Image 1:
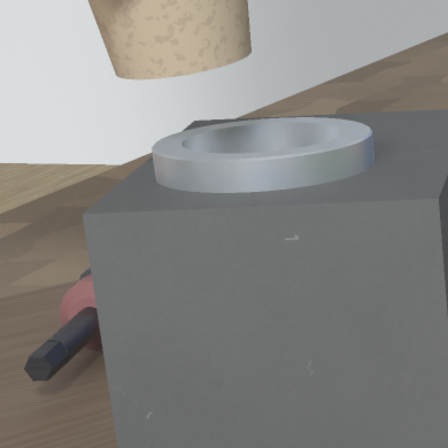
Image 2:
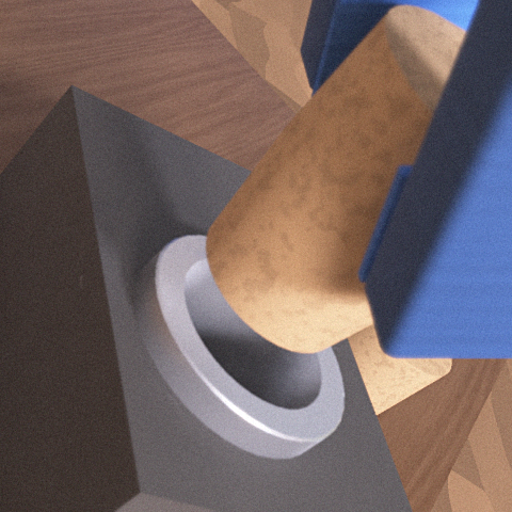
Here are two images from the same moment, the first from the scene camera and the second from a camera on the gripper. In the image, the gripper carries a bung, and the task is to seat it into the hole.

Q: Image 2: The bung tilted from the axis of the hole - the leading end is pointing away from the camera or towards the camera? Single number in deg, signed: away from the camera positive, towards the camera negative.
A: 6.0
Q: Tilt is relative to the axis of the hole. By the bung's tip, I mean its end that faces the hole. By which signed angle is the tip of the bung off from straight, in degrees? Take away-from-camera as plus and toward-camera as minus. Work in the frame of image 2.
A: +6.0°
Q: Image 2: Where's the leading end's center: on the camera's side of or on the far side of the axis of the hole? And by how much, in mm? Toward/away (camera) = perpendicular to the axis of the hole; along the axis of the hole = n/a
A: camera's side, 12 mm
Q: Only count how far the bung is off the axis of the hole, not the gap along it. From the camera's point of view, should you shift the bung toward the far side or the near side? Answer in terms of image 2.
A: The far side
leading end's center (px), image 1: (184, 62)
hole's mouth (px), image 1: (262, 137)
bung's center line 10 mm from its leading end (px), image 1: (171, 7)
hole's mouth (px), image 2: (254, 330)
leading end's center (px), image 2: (273, 280)
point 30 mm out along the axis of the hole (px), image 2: (388, 221)
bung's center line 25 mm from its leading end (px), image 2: (395, 176)
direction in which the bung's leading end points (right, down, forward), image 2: [-0.49, 0.57, 0.66]
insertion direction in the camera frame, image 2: [-0.55, 0.59, 0.58]
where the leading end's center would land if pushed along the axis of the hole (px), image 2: (207, 336)
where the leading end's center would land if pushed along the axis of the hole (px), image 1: (194, 145)
